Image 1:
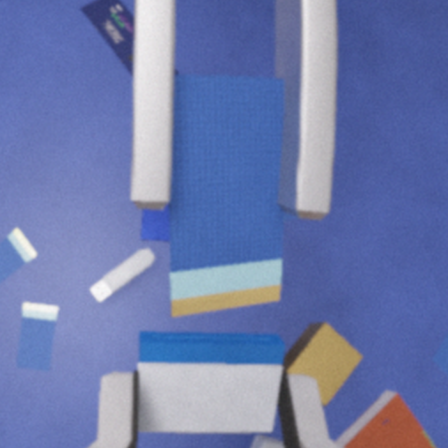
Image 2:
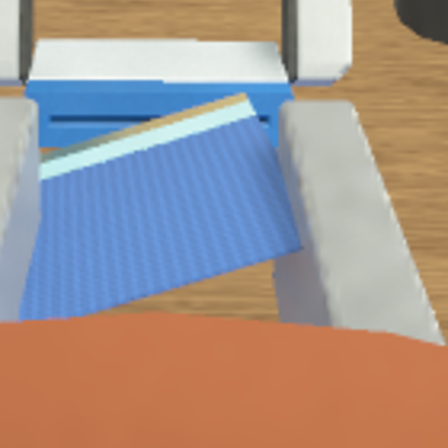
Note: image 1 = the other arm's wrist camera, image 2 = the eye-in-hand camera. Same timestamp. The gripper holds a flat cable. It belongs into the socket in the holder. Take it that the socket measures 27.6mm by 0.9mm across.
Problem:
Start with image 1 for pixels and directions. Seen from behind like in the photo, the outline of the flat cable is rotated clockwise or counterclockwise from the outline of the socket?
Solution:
counterclockwise

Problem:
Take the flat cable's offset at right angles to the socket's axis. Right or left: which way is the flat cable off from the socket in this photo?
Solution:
It's off to the right.

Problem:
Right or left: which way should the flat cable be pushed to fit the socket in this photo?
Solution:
It should be pushed to the left.

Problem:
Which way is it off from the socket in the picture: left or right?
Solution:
Right

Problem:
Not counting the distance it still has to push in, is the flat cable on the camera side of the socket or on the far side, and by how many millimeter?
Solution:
On the camera side, 1.6 mm.

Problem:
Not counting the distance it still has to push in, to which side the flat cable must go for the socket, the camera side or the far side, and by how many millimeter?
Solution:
To the far side, 1.6 mm.

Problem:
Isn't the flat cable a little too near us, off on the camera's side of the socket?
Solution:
Yes

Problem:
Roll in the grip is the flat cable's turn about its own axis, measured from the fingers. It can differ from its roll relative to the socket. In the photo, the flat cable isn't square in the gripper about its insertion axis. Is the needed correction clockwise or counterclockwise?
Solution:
Clockwise

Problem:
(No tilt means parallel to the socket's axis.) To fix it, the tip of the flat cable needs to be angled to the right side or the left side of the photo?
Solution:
It needs to be angled to the left side.

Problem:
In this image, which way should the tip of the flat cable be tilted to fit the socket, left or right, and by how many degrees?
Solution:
Left, 3 degrees

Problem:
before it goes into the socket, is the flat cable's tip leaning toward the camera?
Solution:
no

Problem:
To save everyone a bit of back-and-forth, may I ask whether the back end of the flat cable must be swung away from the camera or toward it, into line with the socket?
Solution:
Away
